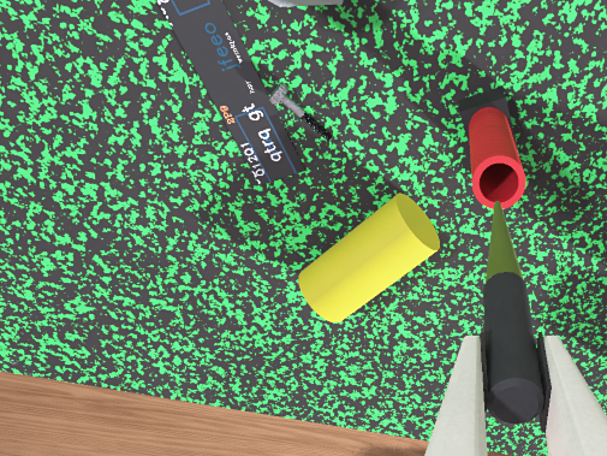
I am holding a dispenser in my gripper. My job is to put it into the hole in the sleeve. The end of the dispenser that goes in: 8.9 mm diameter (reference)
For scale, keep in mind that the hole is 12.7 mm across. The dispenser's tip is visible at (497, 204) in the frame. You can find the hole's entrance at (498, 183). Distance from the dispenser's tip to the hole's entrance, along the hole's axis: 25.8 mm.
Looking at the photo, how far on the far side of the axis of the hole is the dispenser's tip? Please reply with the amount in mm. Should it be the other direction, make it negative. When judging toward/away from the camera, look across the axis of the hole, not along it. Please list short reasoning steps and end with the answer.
Tip at (497, 204), hole at (498, 183)
Gap along the axis ≈ 25.8 mm
Pushed straight in, it lands at (493, 178)
Its miss has a component of 5.5 px to the near side
Scale that way ≈ 3.14 px/mm
Offset = 5.5 / 3.14 = 1.8 mm
Final answer: -1.8
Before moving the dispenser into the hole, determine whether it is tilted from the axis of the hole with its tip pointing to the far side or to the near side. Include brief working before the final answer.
Tip at (497, 204)
50 mm back along its center line: (504, 281)
If it were straight, that would be at (509, 274)
The difference has a component of 5.9 px to the far side
At about 4.18 px/mm, that's 5.9 / 4.18 = 1.4 mm
Its rear end leans asin(1.4 / 50) = 2° that way, so its tip points to the near side
Final answer: near side
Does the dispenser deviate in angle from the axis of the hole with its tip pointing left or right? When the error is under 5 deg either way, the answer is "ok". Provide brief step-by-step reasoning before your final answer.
Tip at (497, 204)
50 mm back along its center line: (504, 281)
If it were straight, that would be at (509, 274)
The difference has a component of 5.8 px left
At about 4.56 px/mm, that's 5.8 / 4.56 = 1.3 mm
Its rear end leans asin(1.3 / 50) = 1° that way, so its tip points right
Final answer: ok
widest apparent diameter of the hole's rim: 41 px
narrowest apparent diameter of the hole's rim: 39 px
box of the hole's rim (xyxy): [479, 163, 518, 202]
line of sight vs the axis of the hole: 16 deg
